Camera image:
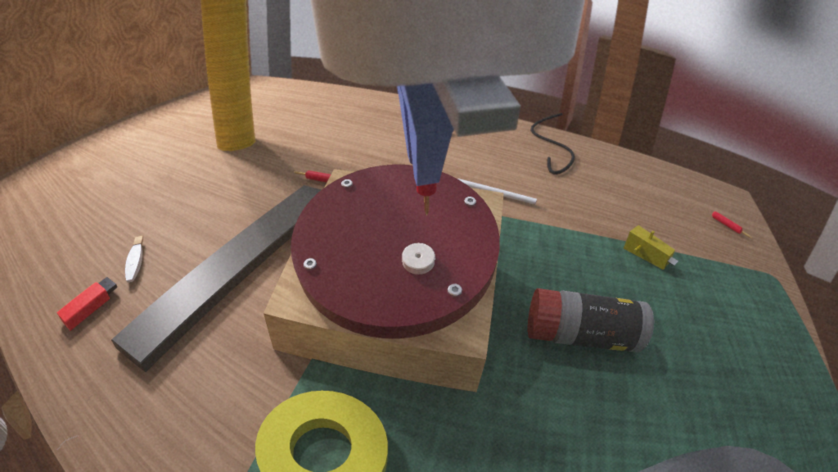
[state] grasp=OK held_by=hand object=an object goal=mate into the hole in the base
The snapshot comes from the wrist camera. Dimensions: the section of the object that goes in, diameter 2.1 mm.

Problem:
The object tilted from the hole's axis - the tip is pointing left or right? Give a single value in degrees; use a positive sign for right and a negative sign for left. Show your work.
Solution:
Tip at (426, 215)
10 mm back along its center line: (426, 198)
If it were straight, that would be at (427, 197)
The difference has a component of 0.7 px left
At about 2.53 px/mm, that's 0.7 / 2.53 = 0.3 mm
Its rear end leans asin(0.3 / 10) = 2° that way, so its tip points right
So: 2
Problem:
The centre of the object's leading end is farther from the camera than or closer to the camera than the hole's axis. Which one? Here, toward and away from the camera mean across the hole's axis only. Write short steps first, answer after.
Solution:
Tip at (426, 215), hole at (418, 255)
Gap along the axis ≈ 23.8 mm
Pushed straight in, it lands at (425, 250)
Its miss has a component of 4.7 px farther from the camera
Scale that way ≈ 1.73 px/mm
Offset = 4.7 / 1.73 = 2.7 mm
So: farther
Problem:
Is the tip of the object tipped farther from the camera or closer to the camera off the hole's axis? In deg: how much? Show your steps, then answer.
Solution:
If it were straight, the object would be seen about 43° from end-on
It's seen about 41° from end-on
Its rear end leans 43 - 41 = 2° closer to the camera, so its tip points farther from the camera
So: 2° farther
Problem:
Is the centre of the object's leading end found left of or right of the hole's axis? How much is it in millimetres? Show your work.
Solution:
Tip at (426, 215), hole at (418, 255)
Gap along the axis ≈ 23.8 mm
Pushed straight in, it lands at (425, 250)
Its miss has a component of 7.1 px right
Scale that way ≈ 2.19 px/mm
Offset = 7.1 / 2.19 = 3.2 mm
So: 3.2 mm right
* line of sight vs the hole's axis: 38°
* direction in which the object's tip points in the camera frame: [0.02, 0.61, 0.79]
